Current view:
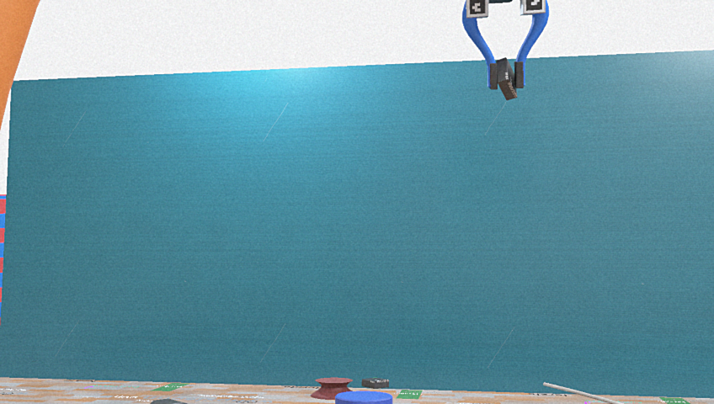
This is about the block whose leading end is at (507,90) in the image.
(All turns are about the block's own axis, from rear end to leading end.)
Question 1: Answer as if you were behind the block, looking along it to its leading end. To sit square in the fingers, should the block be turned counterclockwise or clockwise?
Counterclockwise

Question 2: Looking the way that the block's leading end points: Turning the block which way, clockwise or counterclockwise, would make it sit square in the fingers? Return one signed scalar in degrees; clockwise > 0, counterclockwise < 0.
-20
